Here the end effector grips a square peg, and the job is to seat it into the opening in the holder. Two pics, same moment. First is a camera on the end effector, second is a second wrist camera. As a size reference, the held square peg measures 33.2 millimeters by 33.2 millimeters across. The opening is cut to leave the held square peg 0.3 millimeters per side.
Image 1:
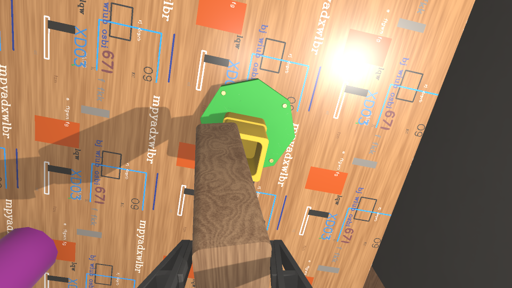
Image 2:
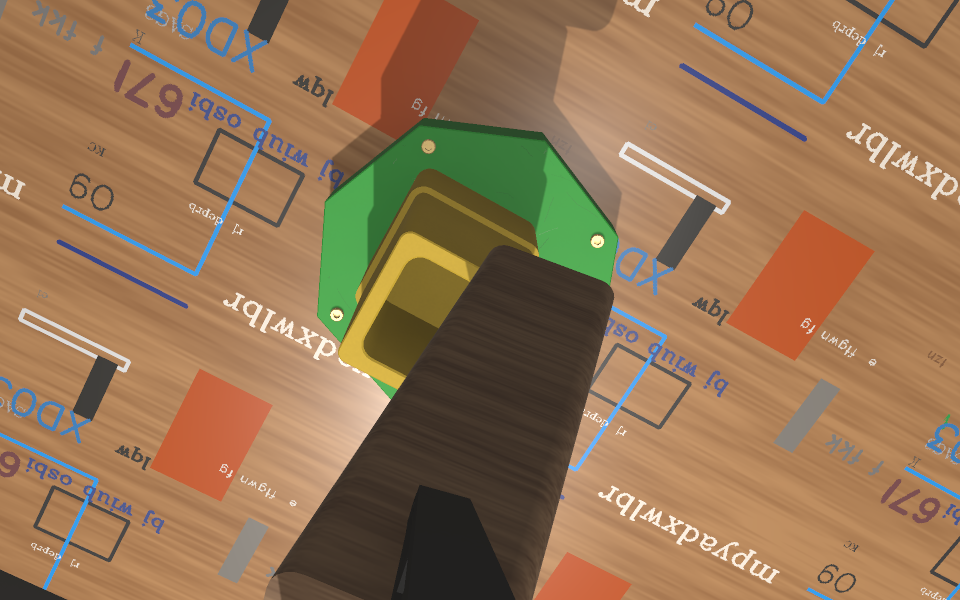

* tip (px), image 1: [217, 141]
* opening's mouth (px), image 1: [241, 157]
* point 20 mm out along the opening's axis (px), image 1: [240, 164]
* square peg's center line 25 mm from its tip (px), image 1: [219, 156]
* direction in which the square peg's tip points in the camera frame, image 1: [-0.17, -0.46, 0.87]
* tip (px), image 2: [535, 320]
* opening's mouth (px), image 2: [437, 330]
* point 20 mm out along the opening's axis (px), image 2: [433, 357]
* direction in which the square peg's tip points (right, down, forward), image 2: [0.24, -0.38, 0.90]
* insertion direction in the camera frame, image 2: [0.02, -0.32, 0.95]
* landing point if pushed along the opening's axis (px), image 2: [531, 292]
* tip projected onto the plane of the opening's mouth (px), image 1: [219, 134]
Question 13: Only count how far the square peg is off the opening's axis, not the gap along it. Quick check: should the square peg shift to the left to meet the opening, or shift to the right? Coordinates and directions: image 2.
It should shift to the left.
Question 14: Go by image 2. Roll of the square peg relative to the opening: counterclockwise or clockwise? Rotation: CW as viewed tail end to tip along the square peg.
counterclockwise
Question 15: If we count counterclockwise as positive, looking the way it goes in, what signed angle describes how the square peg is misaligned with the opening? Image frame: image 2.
12°
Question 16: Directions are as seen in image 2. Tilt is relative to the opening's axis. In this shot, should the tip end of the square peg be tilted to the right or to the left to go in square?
It should be tilted to the left.
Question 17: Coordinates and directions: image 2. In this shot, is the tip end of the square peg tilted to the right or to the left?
It's tilted to the right.
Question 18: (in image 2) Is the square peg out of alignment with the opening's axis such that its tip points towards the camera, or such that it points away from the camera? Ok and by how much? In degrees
5 degrees towards
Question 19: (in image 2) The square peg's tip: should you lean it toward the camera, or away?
away
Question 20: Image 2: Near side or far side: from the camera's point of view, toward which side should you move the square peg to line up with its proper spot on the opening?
Far side
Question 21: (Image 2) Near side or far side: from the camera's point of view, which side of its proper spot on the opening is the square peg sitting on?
Near side
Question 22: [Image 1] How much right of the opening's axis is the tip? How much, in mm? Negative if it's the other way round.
-22
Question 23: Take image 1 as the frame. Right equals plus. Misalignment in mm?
-22 mm
